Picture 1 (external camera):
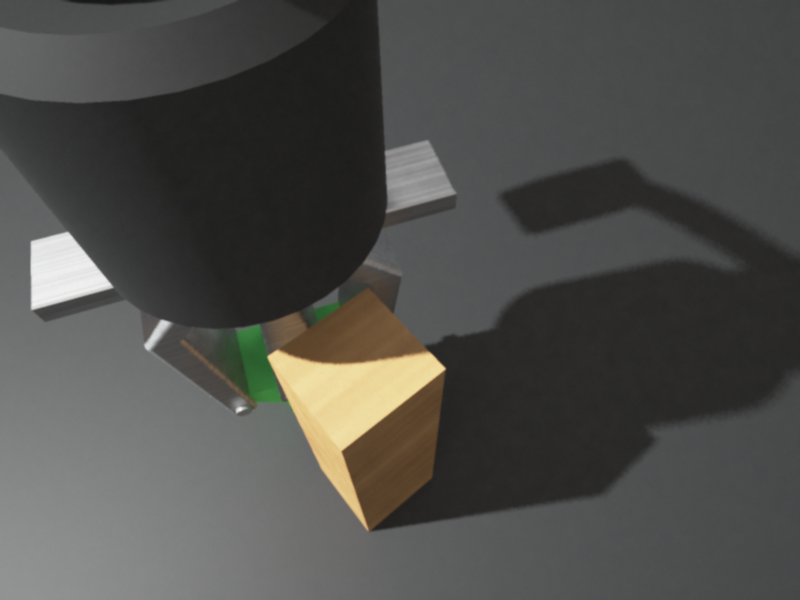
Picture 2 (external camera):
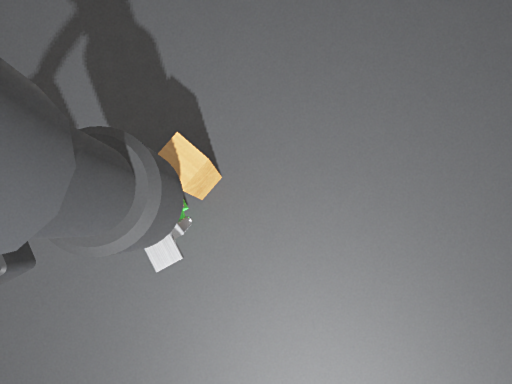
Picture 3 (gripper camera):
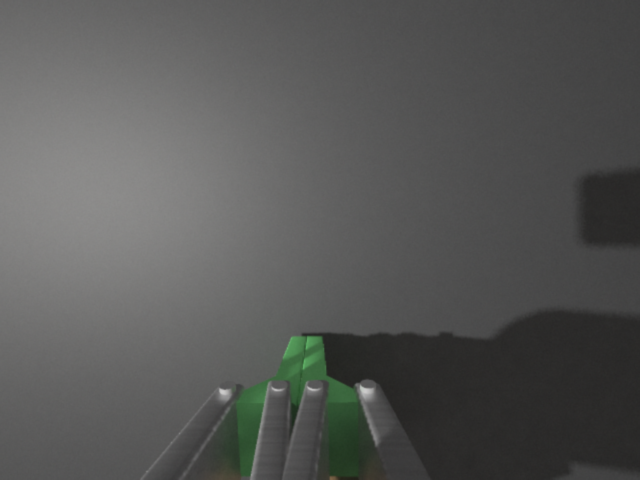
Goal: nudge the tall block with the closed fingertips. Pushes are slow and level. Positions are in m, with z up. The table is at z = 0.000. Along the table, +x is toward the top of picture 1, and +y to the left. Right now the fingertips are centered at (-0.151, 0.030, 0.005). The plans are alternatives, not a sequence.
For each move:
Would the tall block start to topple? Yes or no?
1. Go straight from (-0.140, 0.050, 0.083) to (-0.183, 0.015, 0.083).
Yes
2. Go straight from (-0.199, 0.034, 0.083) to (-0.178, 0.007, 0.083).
Yes
